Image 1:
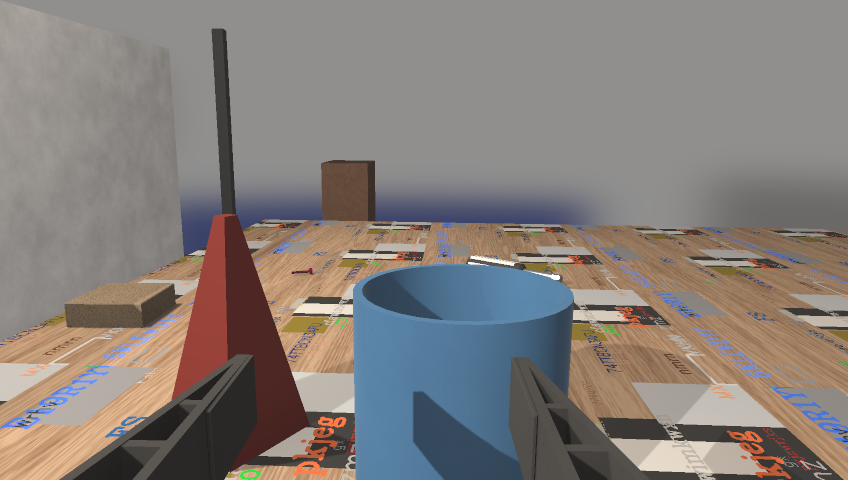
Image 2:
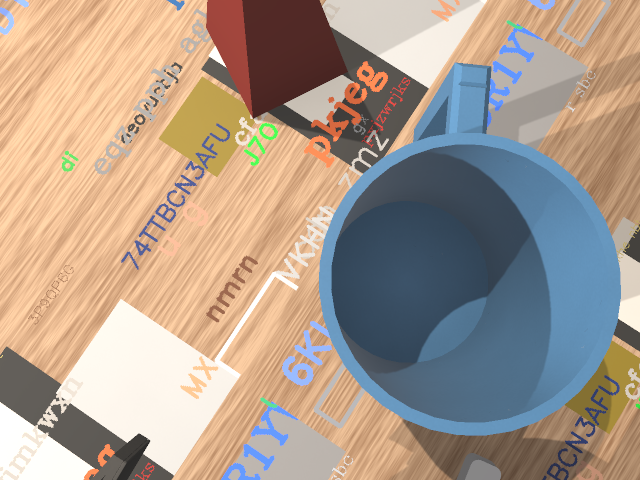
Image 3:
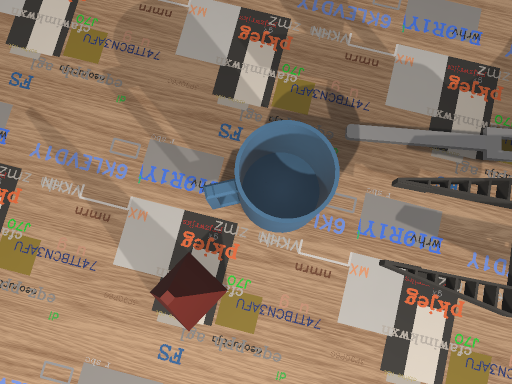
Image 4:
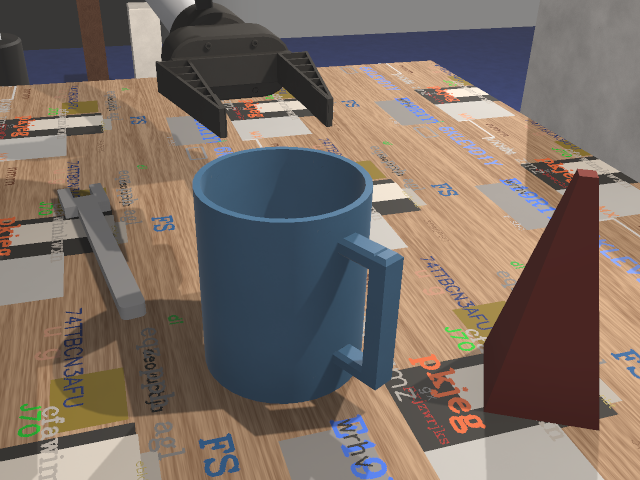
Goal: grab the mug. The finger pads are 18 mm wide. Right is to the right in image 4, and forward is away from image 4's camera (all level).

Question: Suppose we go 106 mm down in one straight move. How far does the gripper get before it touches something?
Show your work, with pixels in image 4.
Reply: Path of the gripper's tip: [277, 118] to [278, 269]
Height above the table: 101 mm to -5 mm
After 70 mm, the body of the gripper hits the table at [224, 173].
Answer: About 70 mm
